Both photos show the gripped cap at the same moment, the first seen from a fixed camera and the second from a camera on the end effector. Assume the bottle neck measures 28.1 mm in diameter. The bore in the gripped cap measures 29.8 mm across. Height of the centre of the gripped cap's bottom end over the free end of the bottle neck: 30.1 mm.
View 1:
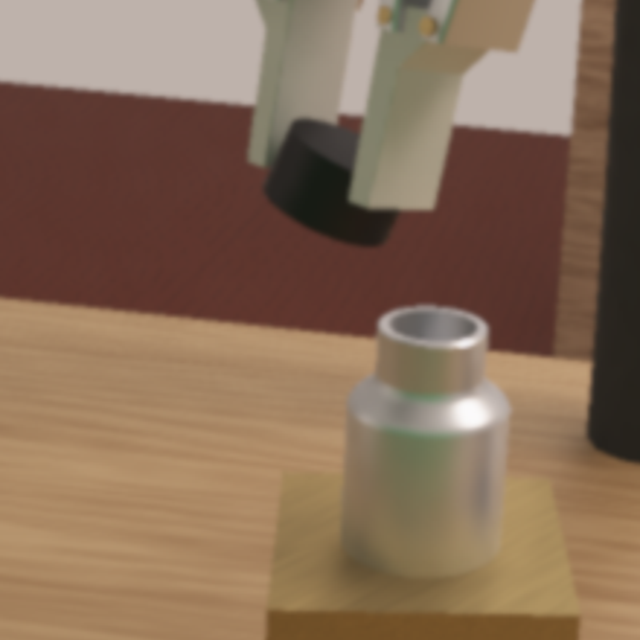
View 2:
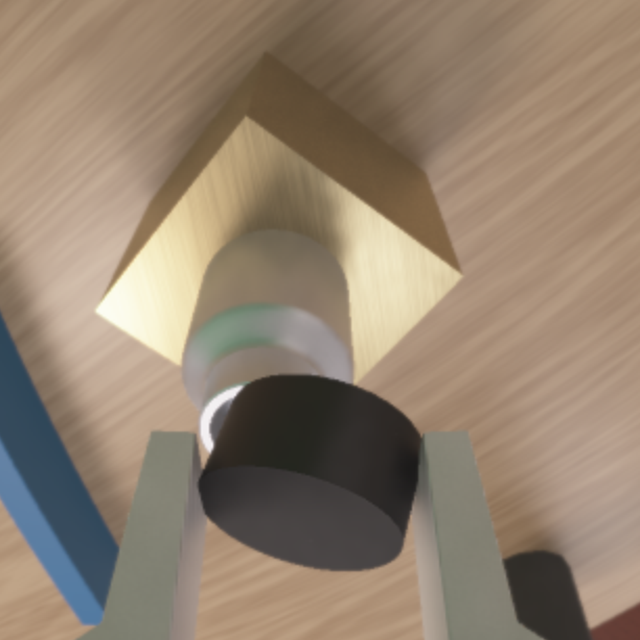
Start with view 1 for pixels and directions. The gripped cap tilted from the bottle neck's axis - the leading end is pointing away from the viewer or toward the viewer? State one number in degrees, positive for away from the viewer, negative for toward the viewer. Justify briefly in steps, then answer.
If it were straight, the gripped cap would be seen about 73° from end-on
It's seen about 72° from end-on
Its tail end leans 73 - 72 = 1° toward the viewer, so its leading end points away from the viewer
Final answer: 1
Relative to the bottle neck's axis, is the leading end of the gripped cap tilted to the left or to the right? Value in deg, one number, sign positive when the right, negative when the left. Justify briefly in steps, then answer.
Leading end at (324, 213)
10 mm back along its center line: (341, 177)
If it were straight, that would be at (326, 174)
The difference has a component of 15.3 px to the right
At about 4.12 px/mm, that's 15.3 / 4.12 = 3.7 mm
Its tail end leans asin(3.7 / 10) = 22° that way, so its leading end points to the left
Final answer: -22
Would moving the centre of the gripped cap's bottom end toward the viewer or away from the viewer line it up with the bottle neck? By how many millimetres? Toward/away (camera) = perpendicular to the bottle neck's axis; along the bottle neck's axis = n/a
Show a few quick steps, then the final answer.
View 1: leading end at (324, 213), bottle neck at (433, 325)
View 2: leading end at (325, 435), bottle neck at (261, 432)
Let g be the gap along the axis, d the offset away from view 1's camera, and s the offset to the right in view 1
s ≈ -28.3 mm
In view 1 it looks 25.9 mm out along the axis: 0.94 g + 0.35 d + 0.01 s = 25.9
In view 2 it looks 10.7 mm across the axis (right is positive): 0.84 d - 0.55 s = 10.7
Solving: g = 30.0 mm, d = -5.8 mm
Final answer: 5.8 mm away
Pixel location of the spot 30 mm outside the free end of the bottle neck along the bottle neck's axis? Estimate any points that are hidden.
(439, 212)
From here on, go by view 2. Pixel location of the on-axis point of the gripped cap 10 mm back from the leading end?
(310, 484)
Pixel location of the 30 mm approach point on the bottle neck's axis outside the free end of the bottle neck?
(252, 533)
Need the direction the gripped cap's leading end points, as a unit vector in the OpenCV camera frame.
[0.26, -0.59, 0.76]
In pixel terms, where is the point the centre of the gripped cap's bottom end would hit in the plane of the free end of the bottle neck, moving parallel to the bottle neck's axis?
(324, 337)
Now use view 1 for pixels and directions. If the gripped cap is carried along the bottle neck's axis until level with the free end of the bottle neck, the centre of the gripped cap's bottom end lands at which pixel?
(320, 328)
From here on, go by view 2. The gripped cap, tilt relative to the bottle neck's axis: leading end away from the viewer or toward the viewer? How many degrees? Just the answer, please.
17 degrees toward
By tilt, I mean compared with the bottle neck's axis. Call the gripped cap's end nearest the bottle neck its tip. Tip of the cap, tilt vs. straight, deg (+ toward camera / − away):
17°
